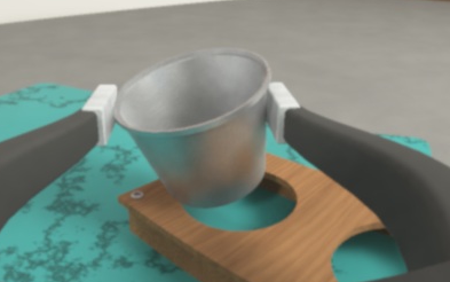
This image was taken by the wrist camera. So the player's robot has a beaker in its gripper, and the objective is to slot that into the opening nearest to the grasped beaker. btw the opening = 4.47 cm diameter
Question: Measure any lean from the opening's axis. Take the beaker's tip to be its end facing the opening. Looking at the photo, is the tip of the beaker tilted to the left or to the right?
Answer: To the right.

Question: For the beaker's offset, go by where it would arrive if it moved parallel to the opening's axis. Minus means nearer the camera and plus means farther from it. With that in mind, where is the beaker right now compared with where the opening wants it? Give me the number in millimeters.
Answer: +7.9 mm

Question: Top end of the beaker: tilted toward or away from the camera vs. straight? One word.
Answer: toward

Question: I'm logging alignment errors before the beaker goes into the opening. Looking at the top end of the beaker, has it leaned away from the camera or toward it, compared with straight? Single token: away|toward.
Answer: toward

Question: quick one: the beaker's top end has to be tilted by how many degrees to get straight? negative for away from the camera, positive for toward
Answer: -11°

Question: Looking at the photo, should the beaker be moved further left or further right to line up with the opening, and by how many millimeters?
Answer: Further right, 9.3 mm

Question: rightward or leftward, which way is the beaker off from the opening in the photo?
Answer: leftward
